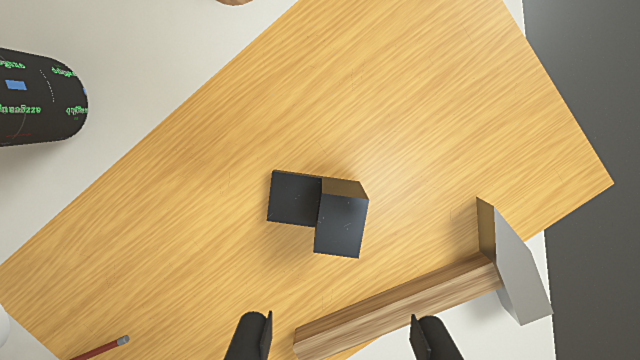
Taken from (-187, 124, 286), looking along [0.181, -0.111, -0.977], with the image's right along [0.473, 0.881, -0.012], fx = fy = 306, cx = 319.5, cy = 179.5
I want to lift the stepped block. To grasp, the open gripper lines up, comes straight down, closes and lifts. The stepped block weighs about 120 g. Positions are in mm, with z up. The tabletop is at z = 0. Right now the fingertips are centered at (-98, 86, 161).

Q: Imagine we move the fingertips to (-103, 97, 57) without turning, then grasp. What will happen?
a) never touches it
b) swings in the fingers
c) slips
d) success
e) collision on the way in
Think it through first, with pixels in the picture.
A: Open fingertips: (303, 224) and (383, 226)
Their height above the table: 57 mm
Way in: clear.
The fingers overlap it by 7 mm from their tips.
Width at the pads: 37 mm
Once gripped, the pads press on it about 5° from head-on.
Weight: about 120 g
Center of mass: (330, 210), 8 mm horizontally from the middle of where it's gripped
The pads can hold that.
Answer: d

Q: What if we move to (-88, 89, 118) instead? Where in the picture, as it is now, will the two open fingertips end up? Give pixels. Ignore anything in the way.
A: (296, 286) and (401, 288)

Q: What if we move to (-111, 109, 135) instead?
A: (306, 253) and (426, 256)

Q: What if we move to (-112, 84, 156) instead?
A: (257, 294) and (391, 297)
